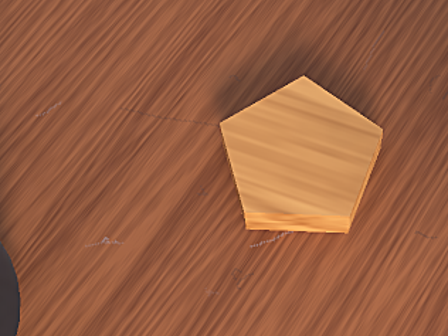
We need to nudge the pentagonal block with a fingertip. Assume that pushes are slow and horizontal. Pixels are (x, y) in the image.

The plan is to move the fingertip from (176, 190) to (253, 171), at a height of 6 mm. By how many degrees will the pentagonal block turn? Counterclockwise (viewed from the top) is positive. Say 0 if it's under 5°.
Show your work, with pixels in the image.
In the image, it goes mostly right.
The center of mass is at (300, 159).
The push's line passes through the center of mass.
Pushing right, through the center of mass, slides it with almost no turn.
Answer: 0
